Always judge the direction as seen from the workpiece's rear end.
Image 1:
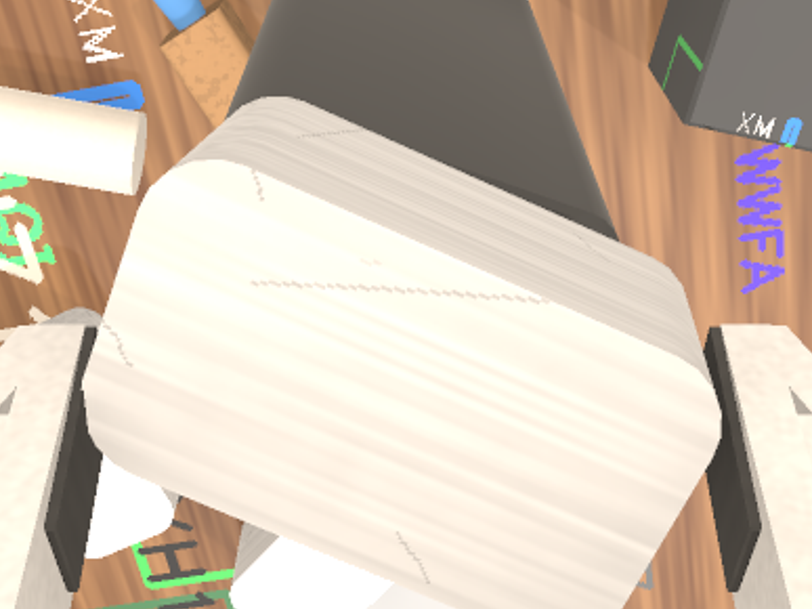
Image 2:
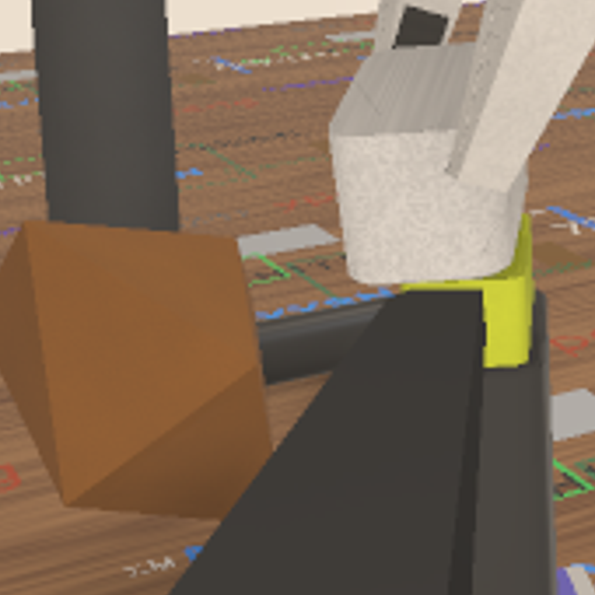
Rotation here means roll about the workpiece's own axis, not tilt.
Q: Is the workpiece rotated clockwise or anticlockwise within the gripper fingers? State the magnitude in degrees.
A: 22.8 deg clockwise

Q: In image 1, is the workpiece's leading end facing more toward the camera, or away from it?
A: away
